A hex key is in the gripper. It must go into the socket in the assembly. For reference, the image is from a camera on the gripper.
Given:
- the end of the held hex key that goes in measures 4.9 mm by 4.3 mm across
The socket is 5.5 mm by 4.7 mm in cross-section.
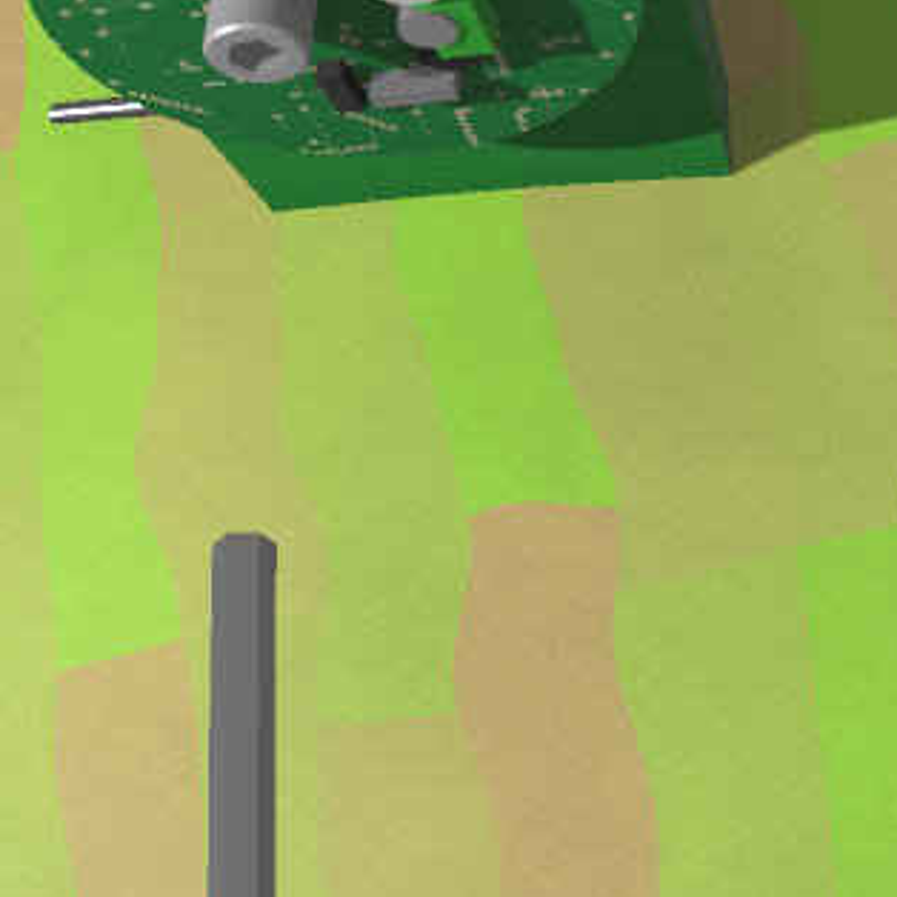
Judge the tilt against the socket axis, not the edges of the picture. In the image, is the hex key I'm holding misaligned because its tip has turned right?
No
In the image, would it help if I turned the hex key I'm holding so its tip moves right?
Yes
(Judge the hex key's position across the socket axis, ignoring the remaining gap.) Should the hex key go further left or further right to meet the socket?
left
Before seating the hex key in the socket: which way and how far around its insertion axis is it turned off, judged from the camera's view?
clockwise 22°
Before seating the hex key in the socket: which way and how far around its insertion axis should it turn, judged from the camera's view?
counterclockwise 22°
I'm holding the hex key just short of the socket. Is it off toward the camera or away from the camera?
It's off away from the camera.
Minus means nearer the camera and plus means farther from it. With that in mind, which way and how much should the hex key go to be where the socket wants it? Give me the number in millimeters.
-1.1 mm
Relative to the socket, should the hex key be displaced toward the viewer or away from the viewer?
Toward the viewer
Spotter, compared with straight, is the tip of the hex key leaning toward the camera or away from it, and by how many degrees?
Away from the camera, 6°
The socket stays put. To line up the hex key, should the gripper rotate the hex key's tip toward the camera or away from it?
Rotate the tip 6° toward the camera.
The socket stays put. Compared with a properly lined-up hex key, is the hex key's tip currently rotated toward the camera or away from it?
The tip is rotated 6° away from the camera.
